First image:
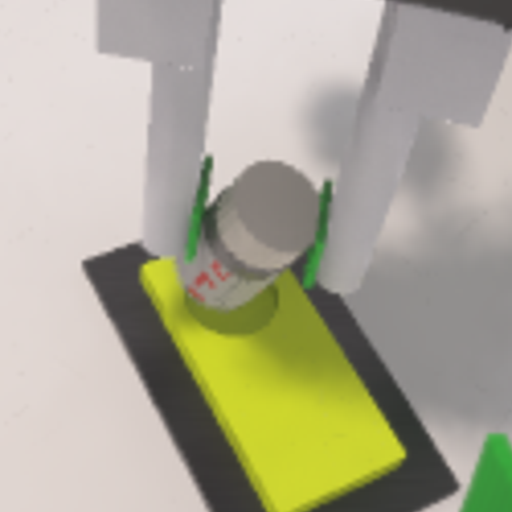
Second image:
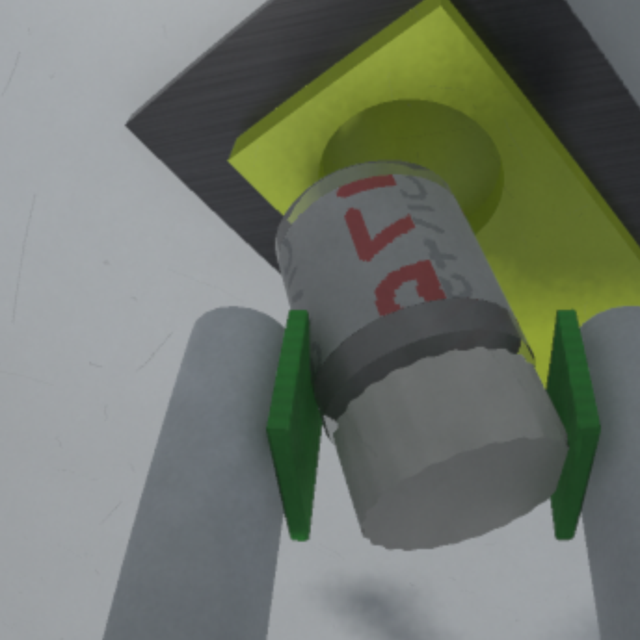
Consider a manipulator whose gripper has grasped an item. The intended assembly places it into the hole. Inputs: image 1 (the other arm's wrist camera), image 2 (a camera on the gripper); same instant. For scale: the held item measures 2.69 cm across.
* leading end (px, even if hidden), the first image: (213, 269)
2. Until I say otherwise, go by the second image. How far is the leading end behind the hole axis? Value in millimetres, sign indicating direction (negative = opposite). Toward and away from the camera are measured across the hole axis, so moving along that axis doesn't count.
0.6
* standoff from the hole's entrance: 11.0 mm
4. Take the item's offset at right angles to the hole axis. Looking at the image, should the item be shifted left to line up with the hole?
No
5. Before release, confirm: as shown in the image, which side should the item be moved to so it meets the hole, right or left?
Right
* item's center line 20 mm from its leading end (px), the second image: (404, 328)
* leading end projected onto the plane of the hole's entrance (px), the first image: (209, 290)
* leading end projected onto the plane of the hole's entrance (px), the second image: (368, 182)
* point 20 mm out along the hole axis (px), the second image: (409, 261)
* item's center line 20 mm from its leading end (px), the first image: (240, 243)
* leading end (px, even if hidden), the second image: (364, 223)
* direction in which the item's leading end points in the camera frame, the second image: [-0.31, -0.63, 0.71]
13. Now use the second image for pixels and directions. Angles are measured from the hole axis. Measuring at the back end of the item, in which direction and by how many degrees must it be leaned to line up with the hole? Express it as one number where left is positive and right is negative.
+19°
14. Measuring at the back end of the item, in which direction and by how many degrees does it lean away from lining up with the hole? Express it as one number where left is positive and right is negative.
-19°
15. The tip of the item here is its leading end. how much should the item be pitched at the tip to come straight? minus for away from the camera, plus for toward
-9°
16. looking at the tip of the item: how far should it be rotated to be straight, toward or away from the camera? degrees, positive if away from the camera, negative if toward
+9°
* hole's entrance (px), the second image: (411, 182)
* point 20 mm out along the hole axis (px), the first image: (239, 255)
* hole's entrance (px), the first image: (231, 295)
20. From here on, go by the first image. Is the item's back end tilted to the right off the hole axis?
yes
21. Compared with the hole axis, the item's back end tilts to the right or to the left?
right
